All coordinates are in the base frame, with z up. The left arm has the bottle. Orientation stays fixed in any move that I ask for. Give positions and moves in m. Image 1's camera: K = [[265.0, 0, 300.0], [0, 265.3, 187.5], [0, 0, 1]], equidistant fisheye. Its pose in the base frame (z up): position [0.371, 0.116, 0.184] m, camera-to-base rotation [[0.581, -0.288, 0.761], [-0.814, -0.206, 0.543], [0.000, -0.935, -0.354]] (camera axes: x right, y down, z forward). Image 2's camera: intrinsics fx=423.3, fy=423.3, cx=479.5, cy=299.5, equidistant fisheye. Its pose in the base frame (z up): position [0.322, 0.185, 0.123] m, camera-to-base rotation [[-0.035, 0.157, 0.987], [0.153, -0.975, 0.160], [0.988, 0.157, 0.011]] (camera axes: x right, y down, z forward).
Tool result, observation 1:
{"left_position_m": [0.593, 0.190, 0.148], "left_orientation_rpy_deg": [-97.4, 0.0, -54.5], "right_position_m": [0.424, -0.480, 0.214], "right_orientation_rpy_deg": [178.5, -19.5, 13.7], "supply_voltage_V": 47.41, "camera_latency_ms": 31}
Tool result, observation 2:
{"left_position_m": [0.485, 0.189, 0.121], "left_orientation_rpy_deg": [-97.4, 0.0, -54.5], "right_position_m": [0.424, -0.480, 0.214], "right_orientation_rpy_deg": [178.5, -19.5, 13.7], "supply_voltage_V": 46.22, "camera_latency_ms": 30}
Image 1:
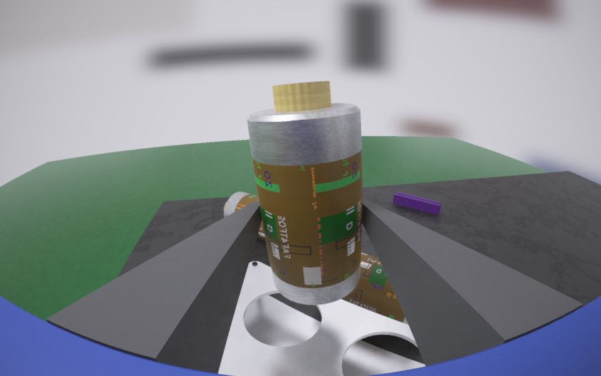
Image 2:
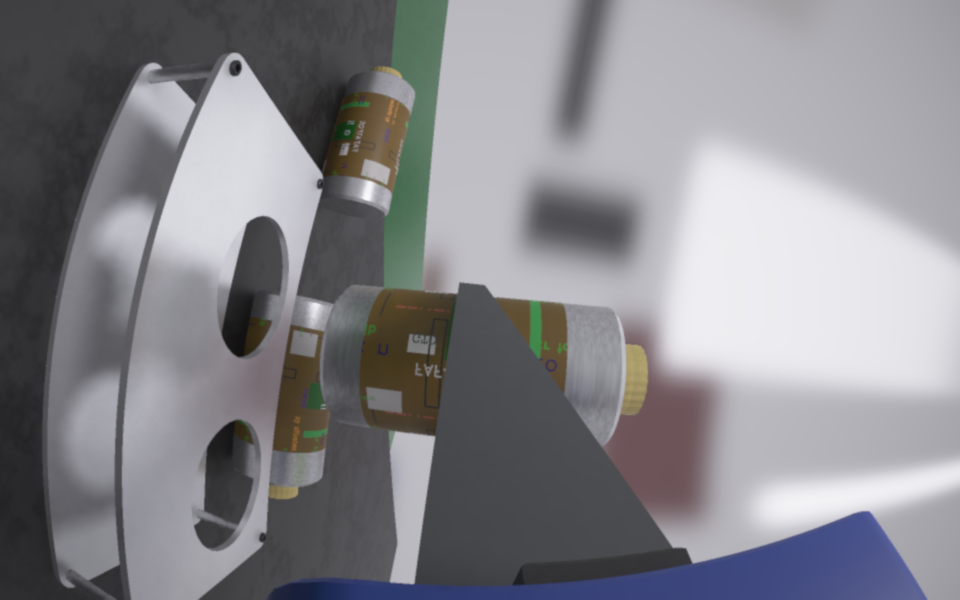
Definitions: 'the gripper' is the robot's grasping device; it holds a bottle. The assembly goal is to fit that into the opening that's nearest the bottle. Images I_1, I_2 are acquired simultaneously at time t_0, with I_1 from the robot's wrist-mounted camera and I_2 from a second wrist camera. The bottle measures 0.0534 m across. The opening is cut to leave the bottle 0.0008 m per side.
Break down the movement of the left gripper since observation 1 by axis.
[-0.108, -0.001, -0.027]

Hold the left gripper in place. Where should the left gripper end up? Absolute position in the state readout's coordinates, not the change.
[0.485, 0.189, 0.121]
